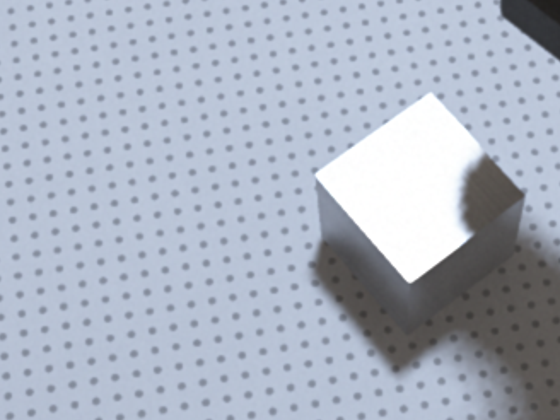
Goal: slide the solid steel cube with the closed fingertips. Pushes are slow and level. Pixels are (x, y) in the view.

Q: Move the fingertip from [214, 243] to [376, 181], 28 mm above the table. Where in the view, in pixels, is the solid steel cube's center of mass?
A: [418, 217]

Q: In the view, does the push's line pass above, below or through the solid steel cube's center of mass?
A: Above it

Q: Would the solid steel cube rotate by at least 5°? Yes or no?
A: Yes
